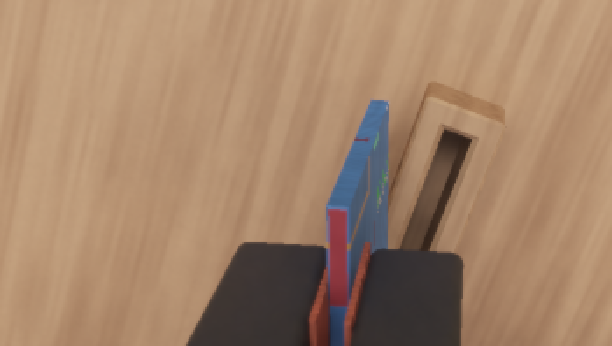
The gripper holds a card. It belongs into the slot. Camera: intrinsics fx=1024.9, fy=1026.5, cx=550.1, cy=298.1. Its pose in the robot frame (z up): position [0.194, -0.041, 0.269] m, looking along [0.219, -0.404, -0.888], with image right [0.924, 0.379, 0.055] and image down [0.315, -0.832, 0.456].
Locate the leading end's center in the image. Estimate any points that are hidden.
(379, 193)
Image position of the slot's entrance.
(424, 224)
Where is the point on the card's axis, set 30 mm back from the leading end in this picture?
(342, 312)
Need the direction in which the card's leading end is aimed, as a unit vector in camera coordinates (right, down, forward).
[-0.03, -0.47, 0.88]
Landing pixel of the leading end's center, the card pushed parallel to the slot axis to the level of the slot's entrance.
(382, 184)
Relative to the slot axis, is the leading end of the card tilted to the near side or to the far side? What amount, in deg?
near side, 2°
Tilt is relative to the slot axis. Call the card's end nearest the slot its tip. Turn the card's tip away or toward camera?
away
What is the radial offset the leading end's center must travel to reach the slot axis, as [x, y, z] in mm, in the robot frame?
[6.8, -3.4, 0.0]
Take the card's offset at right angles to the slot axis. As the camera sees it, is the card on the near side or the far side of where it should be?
the near side
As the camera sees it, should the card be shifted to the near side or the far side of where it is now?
the far side
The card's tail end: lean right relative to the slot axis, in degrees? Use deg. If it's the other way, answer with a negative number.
-1
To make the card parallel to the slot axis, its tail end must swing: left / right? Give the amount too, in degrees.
right, 1°
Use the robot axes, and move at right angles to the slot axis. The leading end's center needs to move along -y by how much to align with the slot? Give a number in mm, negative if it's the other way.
3.4
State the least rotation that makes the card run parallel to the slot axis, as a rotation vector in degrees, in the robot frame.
[-2, 1, 0]
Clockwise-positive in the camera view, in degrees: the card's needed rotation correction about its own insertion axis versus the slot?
17°
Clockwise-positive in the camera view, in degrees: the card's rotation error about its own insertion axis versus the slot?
-17°
